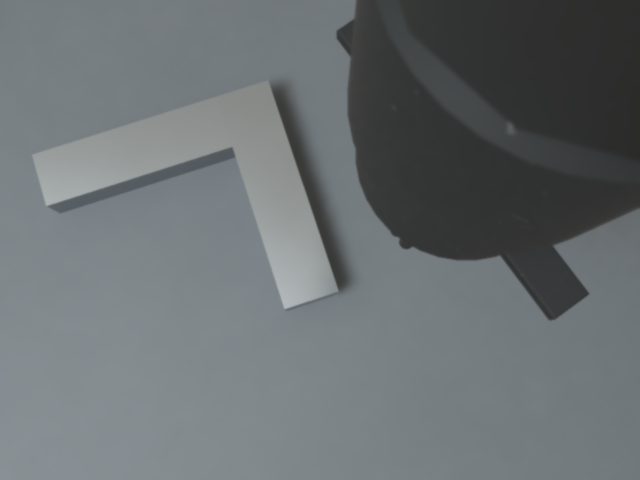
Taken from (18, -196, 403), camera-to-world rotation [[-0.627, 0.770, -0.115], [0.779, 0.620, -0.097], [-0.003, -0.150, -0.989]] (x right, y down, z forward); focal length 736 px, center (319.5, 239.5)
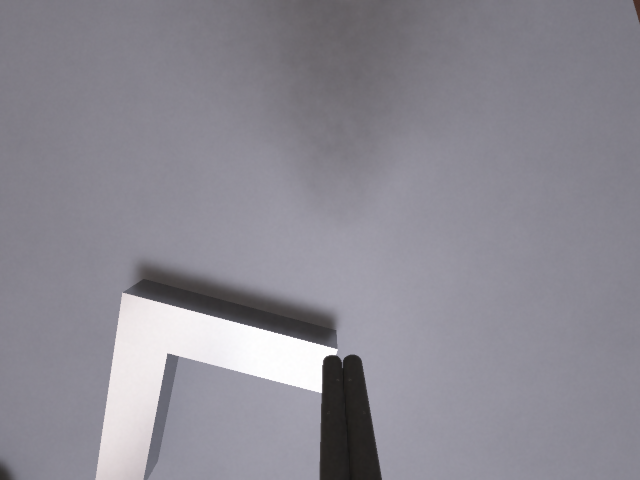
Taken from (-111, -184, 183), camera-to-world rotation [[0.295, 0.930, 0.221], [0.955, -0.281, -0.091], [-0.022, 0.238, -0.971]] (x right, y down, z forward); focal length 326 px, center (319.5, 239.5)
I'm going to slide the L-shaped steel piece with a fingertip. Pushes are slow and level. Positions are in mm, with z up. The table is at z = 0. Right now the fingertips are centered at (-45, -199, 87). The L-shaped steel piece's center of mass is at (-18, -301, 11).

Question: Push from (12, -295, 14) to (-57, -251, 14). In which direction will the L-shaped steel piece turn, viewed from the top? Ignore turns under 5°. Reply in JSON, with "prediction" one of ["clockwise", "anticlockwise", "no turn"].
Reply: {"prediction": "anticlockwise"}
